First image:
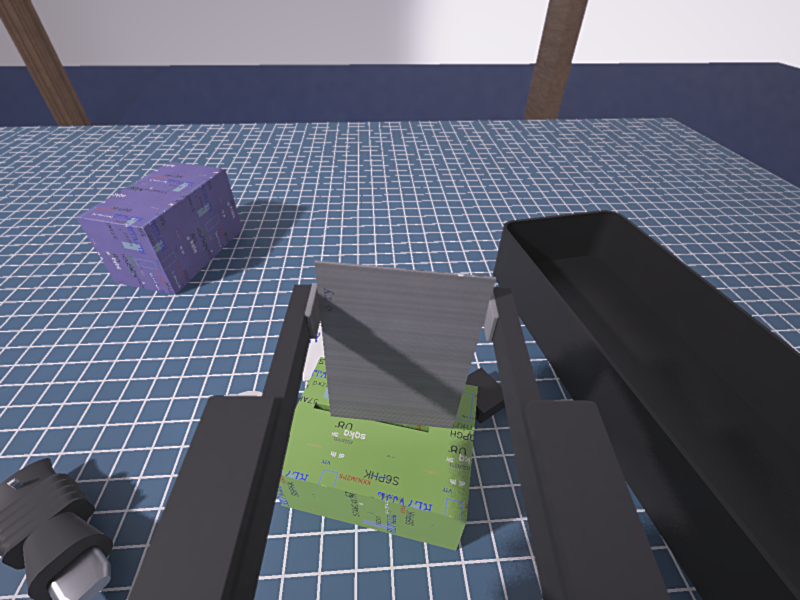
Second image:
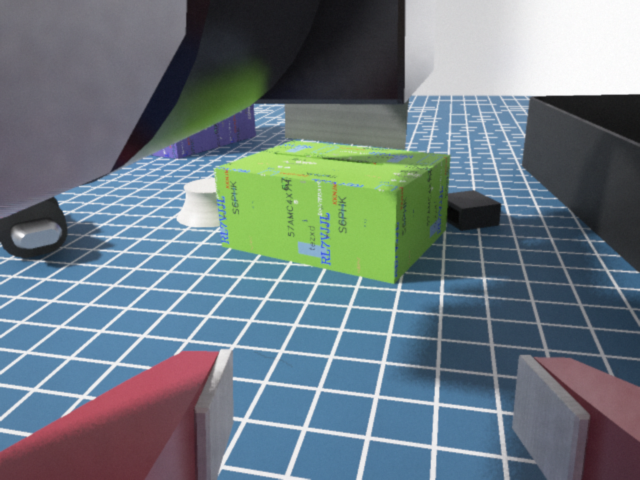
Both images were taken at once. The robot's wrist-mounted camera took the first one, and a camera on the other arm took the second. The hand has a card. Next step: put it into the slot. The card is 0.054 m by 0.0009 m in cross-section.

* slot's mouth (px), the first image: (370, 417)
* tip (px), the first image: (391, 421)
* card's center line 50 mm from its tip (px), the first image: (397, 348)
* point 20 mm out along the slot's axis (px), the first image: (368, 392)
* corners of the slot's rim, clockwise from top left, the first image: (315, 403), (429, 427), (428, 432), (313, 408)
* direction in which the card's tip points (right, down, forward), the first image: [-0.05, 0.74, 0.67]
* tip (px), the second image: (342, 143)
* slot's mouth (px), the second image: (326, 158)
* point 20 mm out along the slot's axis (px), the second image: (324, 113)
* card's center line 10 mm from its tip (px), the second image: (343, 120)
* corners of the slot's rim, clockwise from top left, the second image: (273, 153), (276, 152), (384, 163), (381, 165)
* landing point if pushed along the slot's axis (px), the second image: (343, 163)
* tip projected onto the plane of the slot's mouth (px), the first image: (391, 432)
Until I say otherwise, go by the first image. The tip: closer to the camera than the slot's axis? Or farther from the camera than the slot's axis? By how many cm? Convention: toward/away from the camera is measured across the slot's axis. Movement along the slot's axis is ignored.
closer, 0.8 cm
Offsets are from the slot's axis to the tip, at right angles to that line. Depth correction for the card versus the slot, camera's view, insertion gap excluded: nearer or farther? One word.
farther
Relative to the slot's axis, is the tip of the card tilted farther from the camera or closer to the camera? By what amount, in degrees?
farther, 0.6°
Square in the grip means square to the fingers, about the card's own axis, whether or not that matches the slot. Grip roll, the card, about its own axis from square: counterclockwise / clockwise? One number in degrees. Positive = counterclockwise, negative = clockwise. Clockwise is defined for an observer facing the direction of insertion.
-3.5
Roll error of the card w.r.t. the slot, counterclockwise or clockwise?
counterclockwise
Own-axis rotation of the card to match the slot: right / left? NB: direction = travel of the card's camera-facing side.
left
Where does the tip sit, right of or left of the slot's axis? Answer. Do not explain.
right
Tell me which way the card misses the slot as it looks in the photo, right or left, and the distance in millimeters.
Right, 10 millimeters
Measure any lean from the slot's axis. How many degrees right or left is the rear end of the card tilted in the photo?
2.6° right.
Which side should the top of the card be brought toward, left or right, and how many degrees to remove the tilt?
Left, 2.6°
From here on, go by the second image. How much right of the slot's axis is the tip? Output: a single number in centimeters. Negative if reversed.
0.8
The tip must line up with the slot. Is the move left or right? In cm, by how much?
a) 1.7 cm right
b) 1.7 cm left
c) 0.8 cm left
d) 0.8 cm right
c
